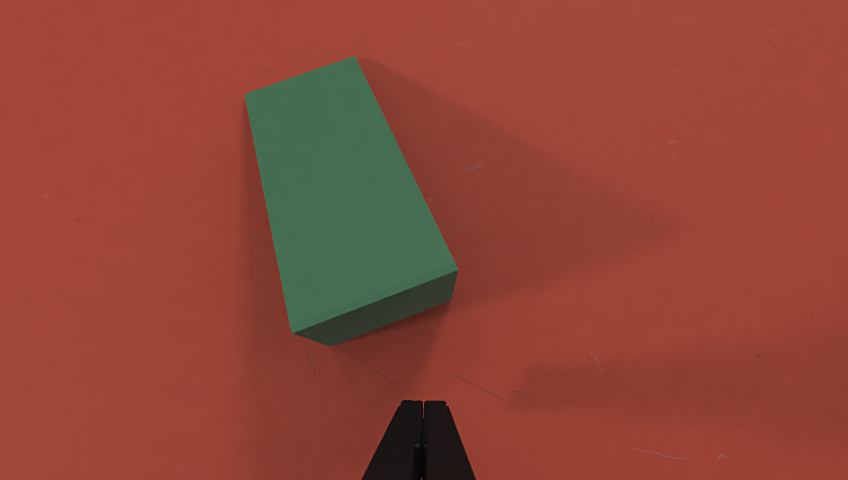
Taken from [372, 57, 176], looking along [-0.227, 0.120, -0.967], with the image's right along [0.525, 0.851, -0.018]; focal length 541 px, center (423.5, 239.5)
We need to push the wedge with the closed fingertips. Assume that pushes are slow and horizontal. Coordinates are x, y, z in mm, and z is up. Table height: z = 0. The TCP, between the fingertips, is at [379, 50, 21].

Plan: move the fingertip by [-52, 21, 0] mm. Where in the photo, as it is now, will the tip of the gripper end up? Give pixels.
[392, 227]

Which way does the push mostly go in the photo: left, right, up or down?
up

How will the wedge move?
It slides, and turns counterclockwise by about 10° (seen from above).

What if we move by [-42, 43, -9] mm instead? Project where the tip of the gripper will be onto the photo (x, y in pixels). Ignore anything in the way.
[469, 224]

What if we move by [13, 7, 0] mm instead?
[469, 451]

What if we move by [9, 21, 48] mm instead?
[539, 424]

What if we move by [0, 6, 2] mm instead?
[442, 411]
